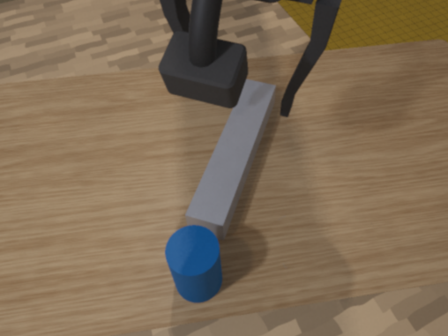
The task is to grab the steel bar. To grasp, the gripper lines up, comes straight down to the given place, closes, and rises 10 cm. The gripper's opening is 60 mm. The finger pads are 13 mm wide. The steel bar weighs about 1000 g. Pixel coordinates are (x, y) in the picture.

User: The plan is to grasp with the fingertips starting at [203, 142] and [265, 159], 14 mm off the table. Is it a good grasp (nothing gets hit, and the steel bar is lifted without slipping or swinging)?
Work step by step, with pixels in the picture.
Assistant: Way in: clear.
The fingers overlap it by 11 mm from their tips.
Width at the pads: 31 mm
Once gripped, the pads press on it head-on.
Weight: about 1000 g
Center of mass: [236, 150], 2 mm horizontally from the middle of where it's gripped
The pads can hold that.
Answer: Yes.
